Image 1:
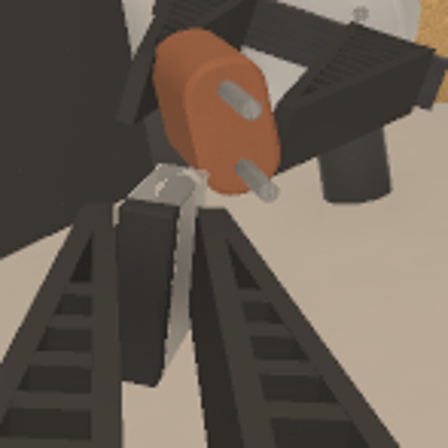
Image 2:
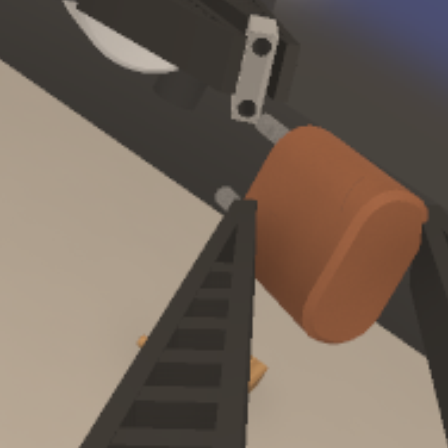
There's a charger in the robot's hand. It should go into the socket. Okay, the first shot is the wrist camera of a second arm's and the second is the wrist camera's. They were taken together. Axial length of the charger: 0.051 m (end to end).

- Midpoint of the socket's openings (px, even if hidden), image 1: (175, 246)
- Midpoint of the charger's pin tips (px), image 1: (261, 152)
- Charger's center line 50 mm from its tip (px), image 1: (195, 93)
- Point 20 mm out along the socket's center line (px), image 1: (201, 211)
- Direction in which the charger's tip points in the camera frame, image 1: [0.19, 0.30, -0.93]
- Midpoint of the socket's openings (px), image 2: (254, 78)
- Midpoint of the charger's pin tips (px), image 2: (242, 158)
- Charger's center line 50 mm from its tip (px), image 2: (368, 271)
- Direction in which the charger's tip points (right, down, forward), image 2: [-0.49, -0.41, 0.77]
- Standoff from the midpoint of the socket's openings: 63 mm
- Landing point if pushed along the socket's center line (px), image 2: (242, 74)
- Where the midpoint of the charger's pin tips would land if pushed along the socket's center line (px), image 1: (196, 248)
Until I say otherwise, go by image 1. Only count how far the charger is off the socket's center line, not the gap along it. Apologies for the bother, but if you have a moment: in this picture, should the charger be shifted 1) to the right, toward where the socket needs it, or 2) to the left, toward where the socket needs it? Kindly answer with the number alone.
2
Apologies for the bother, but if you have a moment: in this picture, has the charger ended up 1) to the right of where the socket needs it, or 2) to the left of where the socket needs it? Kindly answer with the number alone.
1
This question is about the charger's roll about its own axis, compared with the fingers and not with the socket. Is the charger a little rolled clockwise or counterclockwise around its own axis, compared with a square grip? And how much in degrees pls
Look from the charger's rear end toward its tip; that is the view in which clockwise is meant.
Clockwise, 32°
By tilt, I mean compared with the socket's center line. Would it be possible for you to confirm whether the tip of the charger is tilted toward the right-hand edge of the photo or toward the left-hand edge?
It is tilted toward the right-hand edge.
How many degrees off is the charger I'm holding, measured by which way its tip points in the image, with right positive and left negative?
28°
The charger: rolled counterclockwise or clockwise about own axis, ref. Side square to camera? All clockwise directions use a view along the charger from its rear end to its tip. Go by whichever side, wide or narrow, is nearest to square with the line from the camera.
Counterclockwise
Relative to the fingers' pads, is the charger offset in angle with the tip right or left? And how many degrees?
Right, 30°
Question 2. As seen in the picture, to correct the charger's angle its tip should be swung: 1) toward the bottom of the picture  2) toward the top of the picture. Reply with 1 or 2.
2
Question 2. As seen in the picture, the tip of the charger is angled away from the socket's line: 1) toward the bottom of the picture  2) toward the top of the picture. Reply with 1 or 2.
1
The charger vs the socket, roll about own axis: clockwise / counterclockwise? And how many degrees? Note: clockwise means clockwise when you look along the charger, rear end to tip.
Clockwise, 18°
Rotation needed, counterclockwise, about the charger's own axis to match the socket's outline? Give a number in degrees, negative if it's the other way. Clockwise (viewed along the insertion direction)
18
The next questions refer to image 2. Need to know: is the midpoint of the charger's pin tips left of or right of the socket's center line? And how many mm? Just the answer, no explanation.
Left, 3 mm
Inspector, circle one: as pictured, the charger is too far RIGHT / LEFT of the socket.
Left
